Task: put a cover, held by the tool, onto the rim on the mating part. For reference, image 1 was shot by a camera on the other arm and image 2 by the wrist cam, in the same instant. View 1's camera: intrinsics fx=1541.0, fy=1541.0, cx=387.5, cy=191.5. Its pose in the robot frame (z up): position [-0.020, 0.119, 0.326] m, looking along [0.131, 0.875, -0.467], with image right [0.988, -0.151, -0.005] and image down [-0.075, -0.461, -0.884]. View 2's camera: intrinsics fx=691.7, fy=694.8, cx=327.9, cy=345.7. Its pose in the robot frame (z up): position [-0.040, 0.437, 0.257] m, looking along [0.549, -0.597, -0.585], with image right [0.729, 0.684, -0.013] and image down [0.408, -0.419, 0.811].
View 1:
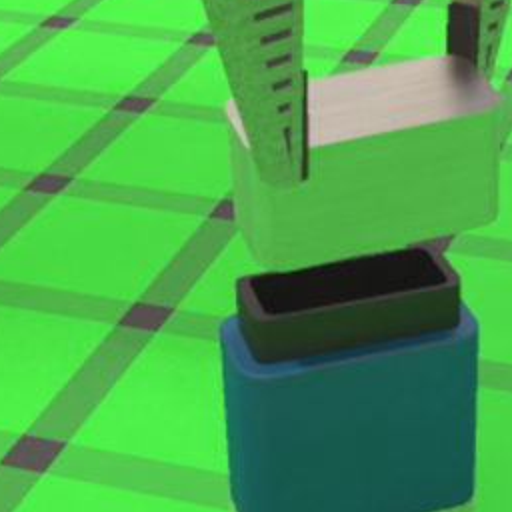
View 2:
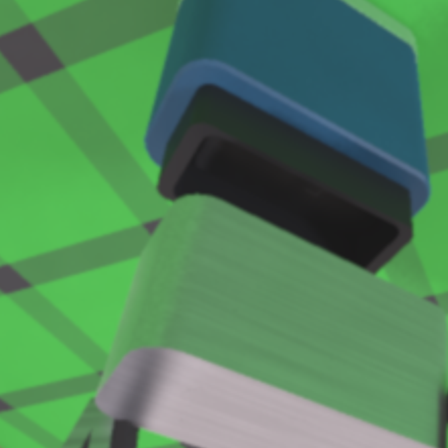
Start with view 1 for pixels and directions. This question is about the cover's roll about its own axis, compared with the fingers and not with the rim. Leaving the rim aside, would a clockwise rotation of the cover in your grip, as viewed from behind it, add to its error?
Yes
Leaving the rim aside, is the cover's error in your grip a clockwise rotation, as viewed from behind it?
Yes
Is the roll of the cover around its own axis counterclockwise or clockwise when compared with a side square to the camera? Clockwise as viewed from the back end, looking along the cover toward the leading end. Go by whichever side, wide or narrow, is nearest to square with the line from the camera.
counterclockwise
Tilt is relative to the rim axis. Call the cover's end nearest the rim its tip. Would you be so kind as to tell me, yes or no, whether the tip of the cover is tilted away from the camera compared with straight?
Yes
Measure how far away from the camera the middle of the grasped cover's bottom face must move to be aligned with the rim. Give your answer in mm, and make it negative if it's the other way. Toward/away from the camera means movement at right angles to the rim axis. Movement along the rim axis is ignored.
0.9
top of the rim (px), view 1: (348, 280)
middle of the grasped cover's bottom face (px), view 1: (367, 217)
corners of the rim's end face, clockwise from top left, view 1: (232, 277), (434, 241), (465, 283), (254, 322)
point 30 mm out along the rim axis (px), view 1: (345, 141)
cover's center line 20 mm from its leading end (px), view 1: (363, 125)
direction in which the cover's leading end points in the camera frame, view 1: [0.02, 0.84, 0.54]
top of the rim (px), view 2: (289, 213)
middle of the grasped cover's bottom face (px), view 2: (297, 293)
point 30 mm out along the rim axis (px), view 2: (279, 361)
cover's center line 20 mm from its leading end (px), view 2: (281, 403)
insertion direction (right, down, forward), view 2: [0.01, -0.81, 0.58]
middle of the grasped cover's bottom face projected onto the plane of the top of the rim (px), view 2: (300, 228)
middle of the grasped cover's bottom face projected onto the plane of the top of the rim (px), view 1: (368, 282)
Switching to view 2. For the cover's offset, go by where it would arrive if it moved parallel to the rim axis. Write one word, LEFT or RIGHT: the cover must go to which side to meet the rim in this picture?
LEFT
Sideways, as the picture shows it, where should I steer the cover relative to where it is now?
Further left
